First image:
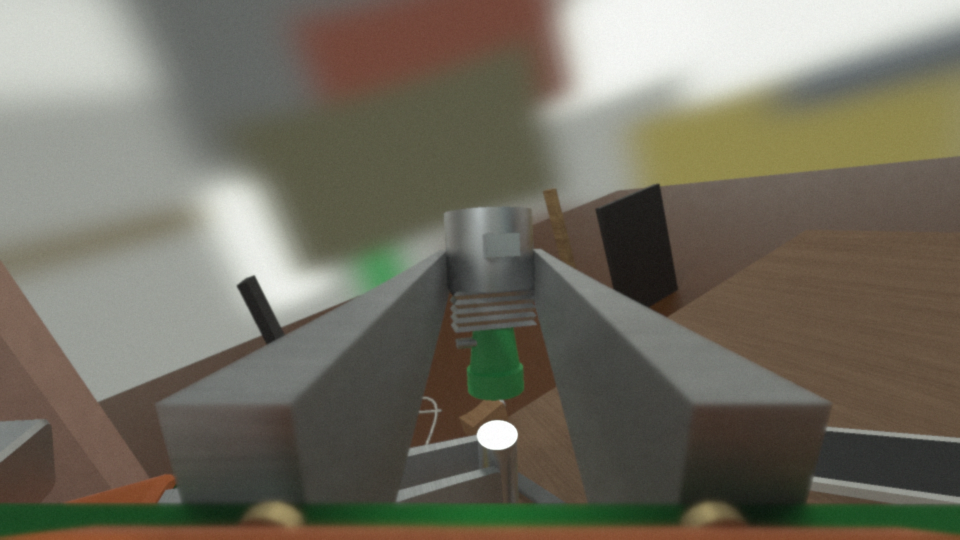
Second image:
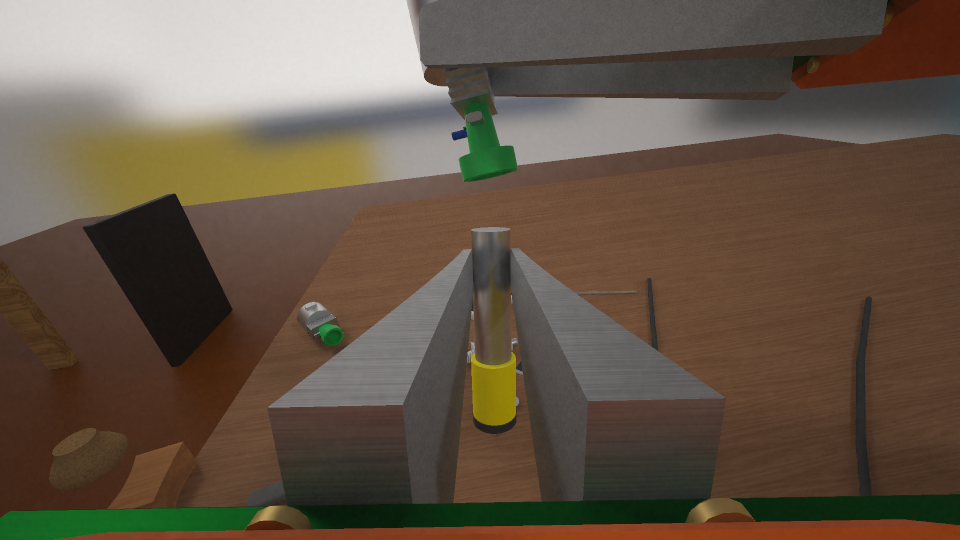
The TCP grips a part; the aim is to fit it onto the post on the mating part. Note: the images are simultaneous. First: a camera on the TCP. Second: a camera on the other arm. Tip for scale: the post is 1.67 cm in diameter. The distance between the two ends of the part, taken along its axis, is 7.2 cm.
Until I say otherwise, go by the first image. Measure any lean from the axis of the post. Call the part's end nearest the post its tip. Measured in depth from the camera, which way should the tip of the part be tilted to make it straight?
Away from the camera
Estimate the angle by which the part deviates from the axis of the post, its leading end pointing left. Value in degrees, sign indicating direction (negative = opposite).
0
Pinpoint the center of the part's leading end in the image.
(496, 389)
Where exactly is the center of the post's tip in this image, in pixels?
(497, 434)
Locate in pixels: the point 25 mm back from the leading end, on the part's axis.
(493, 328)
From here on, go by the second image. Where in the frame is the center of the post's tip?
(490, 229)
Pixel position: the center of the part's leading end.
(490, 175)
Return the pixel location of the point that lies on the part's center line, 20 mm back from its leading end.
(480, 125)
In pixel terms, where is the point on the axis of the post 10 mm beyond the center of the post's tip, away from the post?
(490, 205)
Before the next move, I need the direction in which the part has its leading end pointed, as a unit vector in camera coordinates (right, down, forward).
[0.21, 0.97, 0.15]
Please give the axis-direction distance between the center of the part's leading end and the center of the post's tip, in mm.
21.9
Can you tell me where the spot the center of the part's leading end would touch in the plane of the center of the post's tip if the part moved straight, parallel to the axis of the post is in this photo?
(491, 229)
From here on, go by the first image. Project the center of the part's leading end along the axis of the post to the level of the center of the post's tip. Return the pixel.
(497, 434)
